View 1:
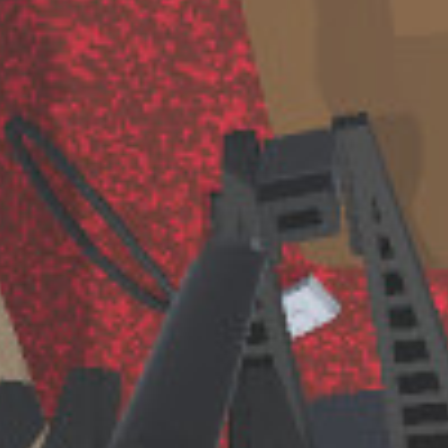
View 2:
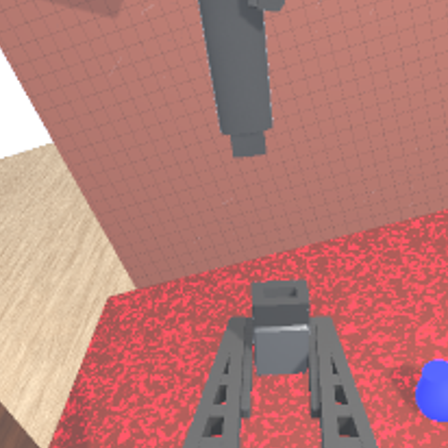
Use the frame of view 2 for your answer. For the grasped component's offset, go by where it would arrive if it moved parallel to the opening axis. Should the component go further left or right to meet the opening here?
right

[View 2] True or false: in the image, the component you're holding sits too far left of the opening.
True

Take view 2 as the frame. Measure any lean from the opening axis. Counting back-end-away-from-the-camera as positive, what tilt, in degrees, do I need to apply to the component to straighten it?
-6 degrees

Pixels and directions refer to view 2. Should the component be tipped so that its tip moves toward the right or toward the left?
Its tip should move toward the left.

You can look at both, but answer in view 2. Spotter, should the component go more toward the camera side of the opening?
Yes

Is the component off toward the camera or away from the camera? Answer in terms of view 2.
away from the camera

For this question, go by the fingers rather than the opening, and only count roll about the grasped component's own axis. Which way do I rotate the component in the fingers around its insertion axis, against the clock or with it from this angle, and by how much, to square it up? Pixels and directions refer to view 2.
With the clock, 17°
